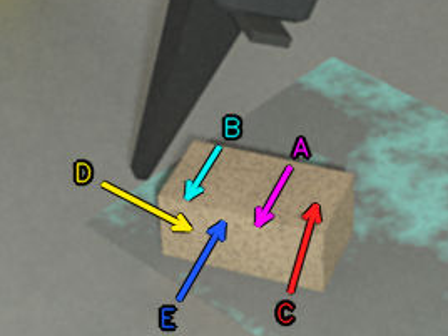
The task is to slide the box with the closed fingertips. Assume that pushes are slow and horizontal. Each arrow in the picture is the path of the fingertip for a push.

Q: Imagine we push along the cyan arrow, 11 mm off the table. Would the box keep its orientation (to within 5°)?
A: No
